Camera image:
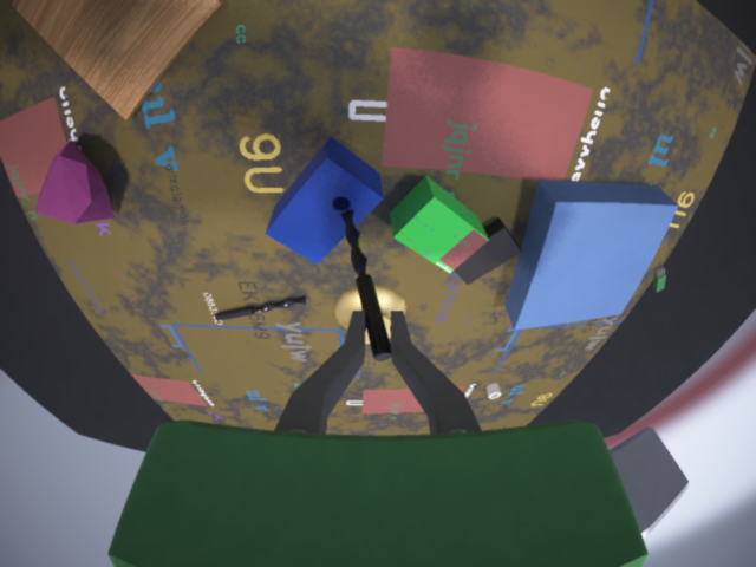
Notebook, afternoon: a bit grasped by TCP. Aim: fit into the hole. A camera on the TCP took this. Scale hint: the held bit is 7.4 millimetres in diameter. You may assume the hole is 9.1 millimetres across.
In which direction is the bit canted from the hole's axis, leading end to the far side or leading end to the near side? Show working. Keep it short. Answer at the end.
If it were straight, the bit would be seen about 33° from end-on
It's seen about 37° from end-on
Its tail end leans 37 - 33 = 4° to the far side, so its leading end points to the near side
Answer: near side

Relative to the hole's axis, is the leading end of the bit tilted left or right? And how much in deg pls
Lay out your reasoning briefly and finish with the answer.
Leading end at (347,212)
50 mm back along its center line: (364,282)
If it were straight, that would be at (345,278)
The difference has a component of 19.1 px right
At about 2.36 px/mm, that's 19.1 / 2.36 = 8.1 mm
Its tail end leans asin(8.1 / 50) = 9° that way, so its leading end points left
Answer: left, 9°

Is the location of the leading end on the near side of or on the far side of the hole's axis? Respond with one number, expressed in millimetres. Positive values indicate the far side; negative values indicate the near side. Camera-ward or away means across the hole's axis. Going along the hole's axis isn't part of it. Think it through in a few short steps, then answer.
Leading end at (347,212), hole at (341,204)
Gap along the axis ≈ 2.7 mm
Pushed straight in, it lands at (347,210)
Its miss has a component of 5.4 px to the far side
Scale that way ≈ 1.57 px/mm
Offset = 5.4 / 1.57 = 3.4 mm
Answer: +3.4

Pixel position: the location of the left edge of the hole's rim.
(332,204)

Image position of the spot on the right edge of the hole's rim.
(349,204)

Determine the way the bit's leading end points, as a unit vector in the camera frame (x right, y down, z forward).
[-0.21, -0.74, 0.64]

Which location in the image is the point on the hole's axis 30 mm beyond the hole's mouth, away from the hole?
(339,238)

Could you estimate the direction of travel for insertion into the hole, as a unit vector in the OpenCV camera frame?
[-0.05, -0.70, 0.71]

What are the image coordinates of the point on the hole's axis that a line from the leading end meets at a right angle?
(341,207)
